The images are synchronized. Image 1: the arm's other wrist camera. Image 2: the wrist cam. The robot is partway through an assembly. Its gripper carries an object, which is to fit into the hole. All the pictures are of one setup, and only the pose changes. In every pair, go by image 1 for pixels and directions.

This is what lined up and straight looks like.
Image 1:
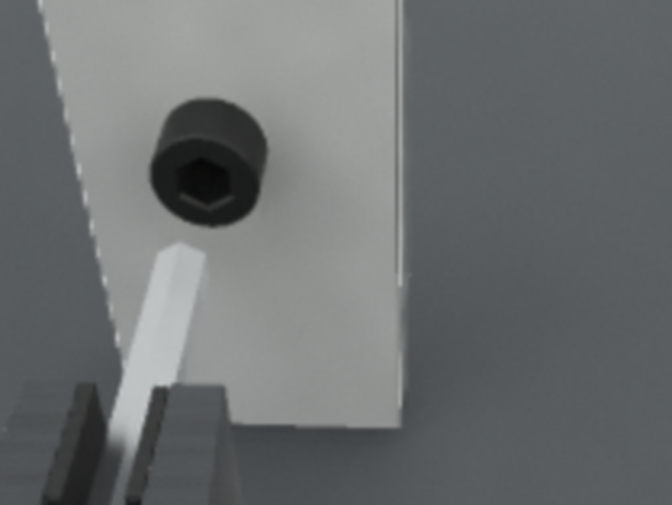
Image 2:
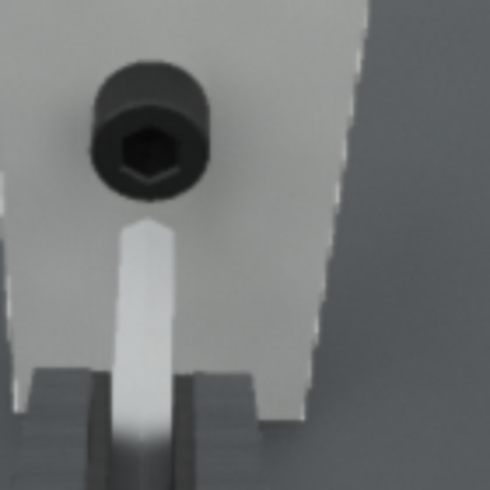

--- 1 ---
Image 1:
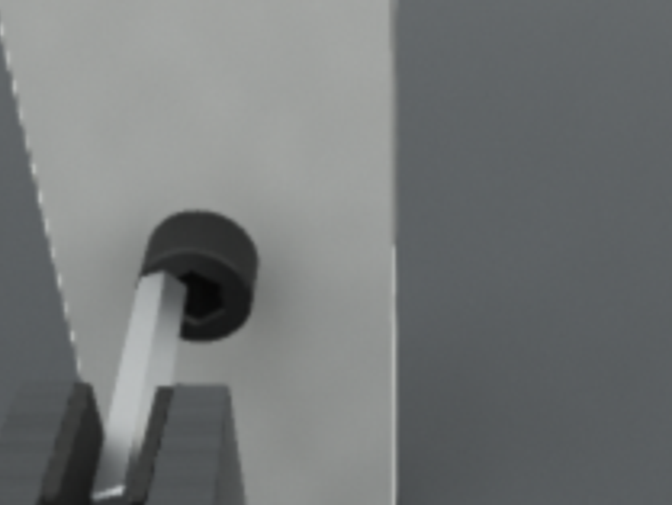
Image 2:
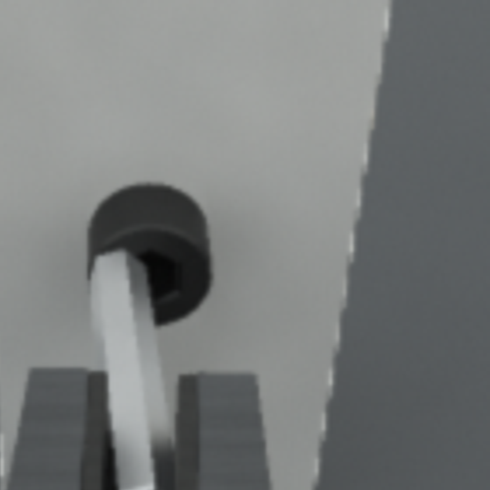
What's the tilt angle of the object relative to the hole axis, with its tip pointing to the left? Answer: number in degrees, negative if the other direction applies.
+1
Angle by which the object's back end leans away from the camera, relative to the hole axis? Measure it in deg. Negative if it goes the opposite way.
-5
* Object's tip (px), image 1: [162, 292]
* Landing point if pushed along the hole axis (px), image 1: [162, 290]
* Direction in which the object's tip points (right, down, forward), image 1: [-0.06, -0.63, 0.77]

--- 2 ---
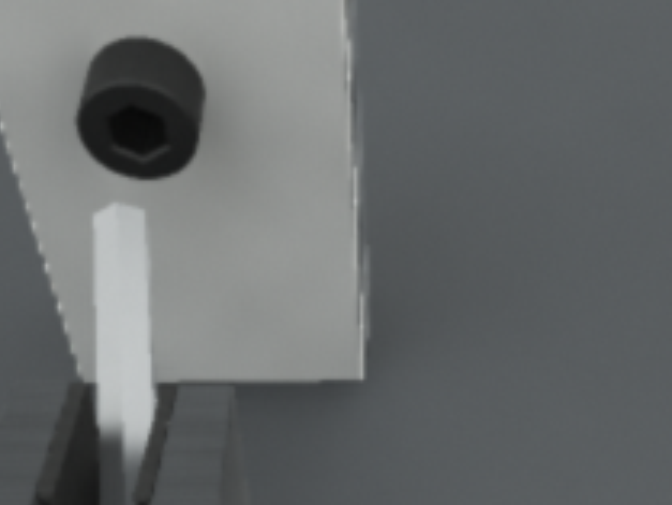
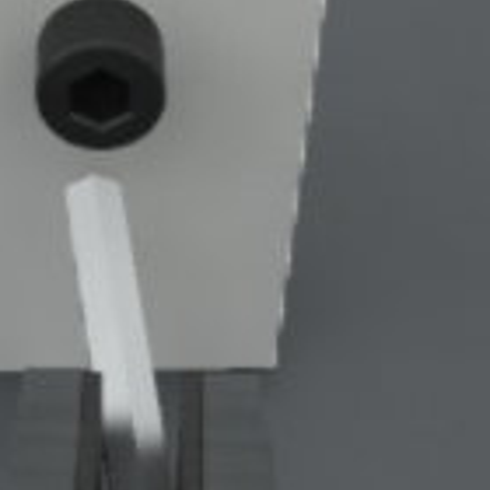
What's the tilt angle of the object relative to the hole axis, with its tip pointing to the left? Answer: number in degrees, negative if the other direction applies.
+10
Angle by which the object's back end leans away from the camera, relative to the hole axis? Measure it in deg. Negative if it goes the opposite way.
+8
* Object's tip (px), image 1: [121, 218]
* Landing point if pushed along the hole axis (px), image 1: [133, 157]
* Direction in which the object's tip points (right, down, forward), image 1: [-0.14, -0.88, 0.45]

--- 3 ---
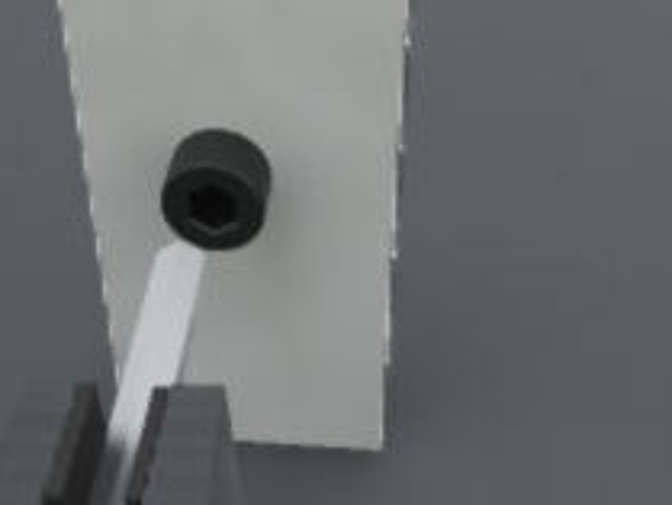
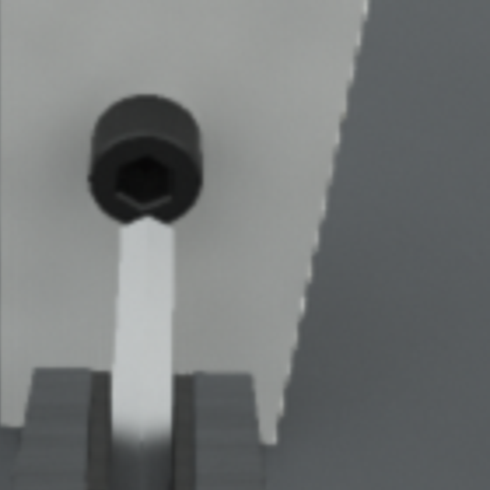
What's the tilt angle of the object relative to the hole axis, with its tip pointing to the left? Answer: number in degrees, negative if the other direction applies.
+1
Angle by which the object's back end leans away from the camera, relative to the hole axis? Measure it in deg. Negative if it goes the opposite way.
+2
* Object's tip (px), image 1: [183, 260]
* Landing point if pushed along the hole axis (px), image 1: [209, 165]
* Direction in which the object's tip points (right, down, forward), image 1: [0.03, -0.75, 0.66]

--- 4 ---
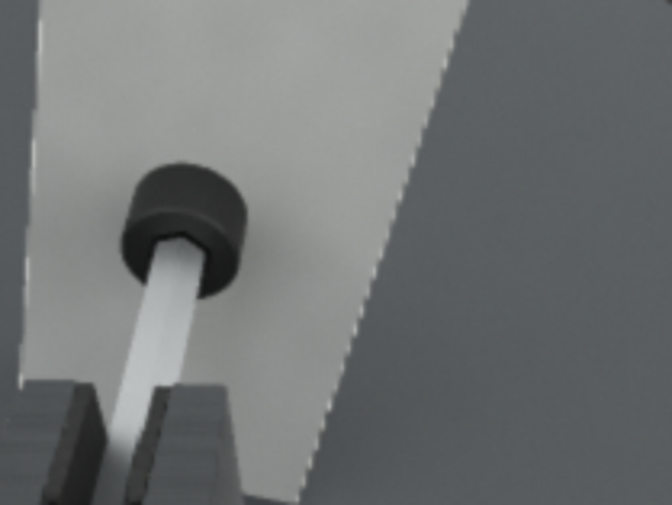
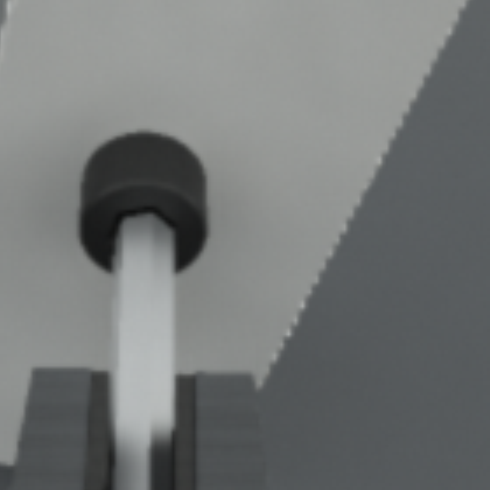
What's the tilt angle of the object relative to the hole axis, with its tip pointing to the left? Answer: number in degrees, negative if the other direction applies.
0
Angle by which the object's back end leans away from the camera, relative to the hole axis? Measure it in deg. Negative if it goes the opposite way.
0
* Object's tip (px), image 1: [180, 256]
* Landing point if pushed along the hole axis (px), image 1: [180, 255]
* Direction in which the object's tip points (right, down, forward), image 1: [0.02, -0.76, 0.65]

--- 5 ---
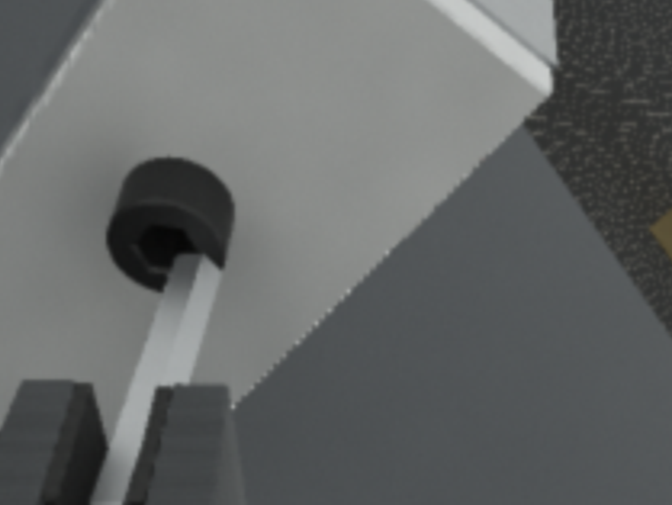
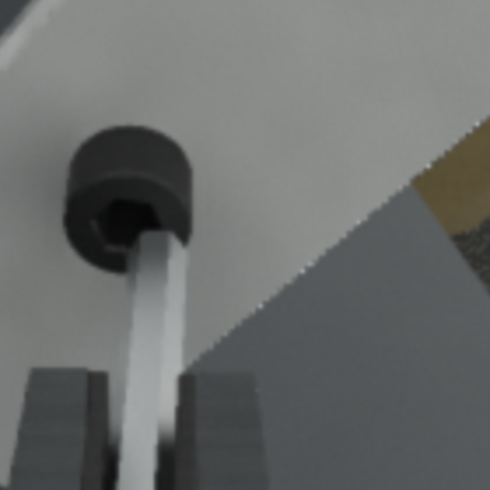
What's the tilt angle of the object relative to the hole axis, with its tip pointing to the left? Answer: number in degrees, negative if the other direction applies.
-3
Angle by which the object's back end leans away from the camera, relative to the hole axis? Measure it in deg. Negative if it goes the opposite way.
-2
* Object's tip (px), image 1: [196, 272]
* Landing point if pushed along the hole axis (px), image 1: [196, 269]
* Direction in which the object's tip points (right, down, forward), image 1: [0.06, -0.71, 0.70]
